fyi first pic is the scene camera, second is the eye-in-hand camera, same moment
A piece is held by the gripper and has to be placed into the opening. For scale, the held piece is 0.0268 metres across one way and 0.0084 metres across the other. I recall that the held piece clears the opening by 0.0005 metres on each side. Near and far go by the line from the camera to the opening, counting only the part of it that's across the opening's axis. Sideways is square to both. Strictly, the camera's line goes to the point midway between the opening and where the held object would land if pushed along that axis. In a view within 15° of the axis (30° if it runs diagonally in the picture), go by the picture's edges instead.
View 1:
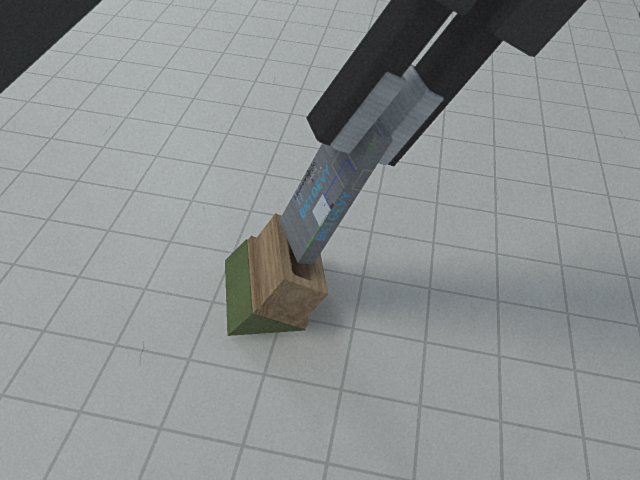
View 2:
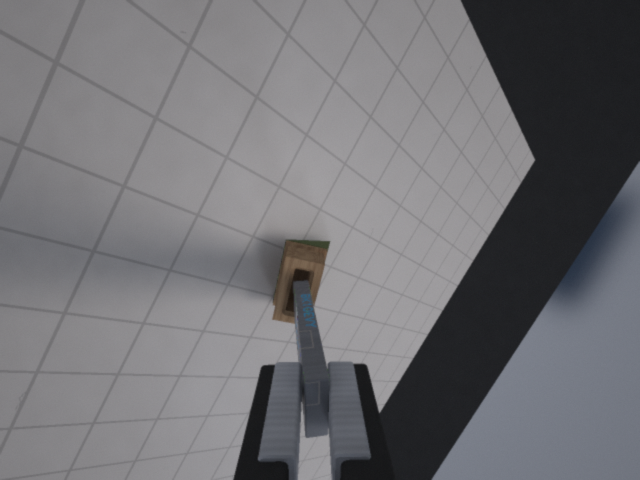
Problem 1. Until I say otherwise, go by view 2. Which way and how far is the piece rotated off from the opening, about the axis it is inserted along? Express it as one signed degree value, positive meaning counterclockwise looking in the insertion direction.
+13°

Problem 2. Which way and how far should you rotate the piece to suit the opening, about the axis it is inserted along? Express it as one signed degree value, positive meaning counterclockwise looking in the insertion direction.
-13°

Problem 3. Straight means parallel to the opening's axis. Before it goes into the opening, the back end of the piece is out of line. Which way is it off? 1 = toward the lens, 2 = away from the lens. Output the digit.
2

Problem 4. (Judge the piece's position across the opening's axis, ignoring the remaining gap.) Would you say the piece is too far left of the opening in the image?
No

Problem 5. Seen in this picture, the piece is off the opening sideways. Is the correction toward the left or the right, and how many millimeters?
Toward the left, 2.4 mm

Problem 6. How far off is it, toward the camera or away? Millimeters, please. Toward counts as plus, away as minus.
-4.4 mm

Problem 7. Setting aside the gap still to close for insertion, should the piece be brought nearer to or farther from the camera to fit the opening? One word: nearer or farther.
nearer

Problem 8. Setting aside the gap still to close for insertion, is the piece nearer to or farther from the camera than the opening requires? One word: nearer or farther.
farther

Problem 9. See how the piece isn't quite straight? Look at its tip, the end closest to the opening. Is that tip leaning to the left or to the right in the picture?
Left

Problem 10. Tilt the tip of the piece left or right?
Right

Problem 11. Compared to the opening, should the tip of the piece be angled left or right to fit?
Right.
